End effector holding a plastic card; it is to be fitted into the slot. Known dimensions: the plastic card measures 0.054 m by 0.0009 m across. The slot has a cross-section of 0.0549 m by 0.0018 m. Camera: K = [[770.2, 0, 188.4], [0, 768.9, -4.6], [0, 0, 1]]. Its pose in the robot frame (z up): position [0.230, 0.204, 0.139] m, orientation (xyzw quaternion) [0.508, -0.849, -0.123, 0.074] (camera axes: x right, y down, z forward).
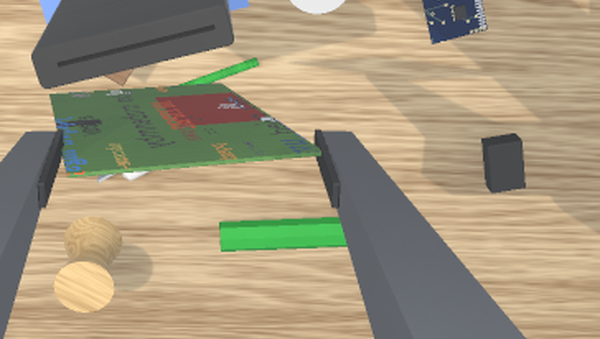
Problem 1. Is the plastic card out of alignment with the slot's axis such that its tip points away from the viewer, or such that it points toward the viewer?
away
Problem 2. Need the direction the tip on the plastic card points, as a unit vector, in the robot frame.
[-0.09, 0.29, -0.95]
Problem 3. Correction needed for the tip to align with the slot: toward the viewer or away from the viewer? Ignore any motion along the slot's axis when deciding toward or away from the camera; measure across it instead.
toward
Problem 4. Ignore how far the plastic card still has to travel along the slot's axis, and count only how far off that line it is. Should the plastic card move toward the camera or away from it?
toward
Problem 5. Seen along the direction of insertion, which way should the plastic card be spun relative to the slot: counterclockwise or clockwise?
It should be spun counterclockwise.
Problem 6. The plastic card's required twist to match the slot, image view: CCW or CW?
CCW
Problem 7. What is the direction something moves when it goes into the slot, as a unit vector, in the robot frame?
[0.00, 0.00, -1.00]
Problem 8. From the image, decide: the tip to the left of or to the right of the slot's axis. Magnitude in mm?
right, 2.9 mm
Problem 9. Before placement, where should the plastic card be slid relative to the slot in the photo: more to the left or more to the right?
It should be slid more to the left.
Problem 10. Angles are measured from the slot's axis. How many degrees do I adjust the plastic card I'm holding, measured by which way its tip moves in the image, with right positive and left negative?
10°
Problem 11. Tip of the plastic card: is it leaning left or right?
Left.
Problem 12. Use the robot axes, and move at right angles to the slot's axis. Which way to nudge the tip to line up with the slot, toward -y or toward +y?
-y
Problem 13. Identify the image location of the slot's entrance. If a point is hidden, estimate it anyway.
[135, 46]
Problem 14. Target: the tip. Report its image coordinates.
[137, 89]
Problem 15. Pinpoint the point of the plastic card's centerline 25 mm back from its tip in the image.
[150, 105]
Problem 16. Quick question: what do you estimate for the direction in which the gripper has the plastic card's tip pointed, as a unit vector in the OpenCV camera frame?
[-0.22, -0.06, 0.97]
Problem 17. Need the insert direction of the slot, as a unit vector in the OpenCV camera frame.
[0.00, -0.28, 0.96]
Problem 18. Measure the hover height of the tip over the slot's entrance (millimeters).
20.7 mm
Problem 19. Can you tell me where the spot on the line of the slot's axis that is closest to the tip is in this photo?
[131, 69]
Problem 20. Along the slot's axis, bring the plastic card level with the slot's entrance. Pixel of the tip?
[141, 64]
